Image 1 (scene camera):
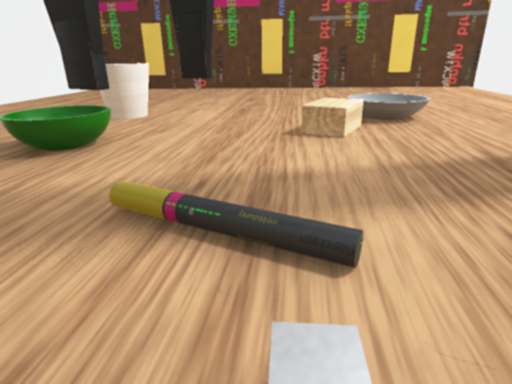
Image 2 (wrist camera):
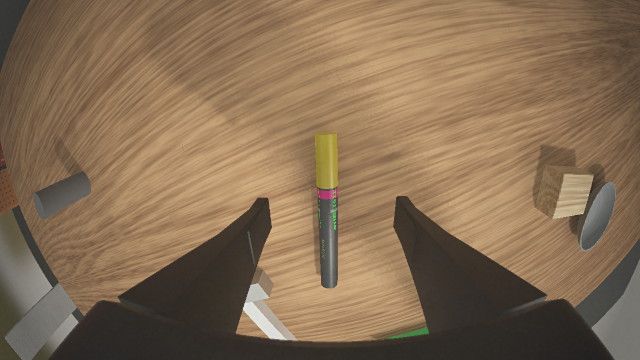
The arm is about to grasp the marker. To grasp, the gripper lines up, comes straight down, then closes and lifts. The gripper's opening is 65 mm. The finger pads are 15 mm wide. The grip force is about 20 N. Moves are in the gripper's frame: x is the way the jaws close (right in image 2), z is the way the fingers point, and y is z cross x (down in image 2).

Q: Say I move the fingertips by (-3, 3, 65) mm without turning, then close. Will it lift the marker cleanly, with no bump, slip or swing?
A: Yes
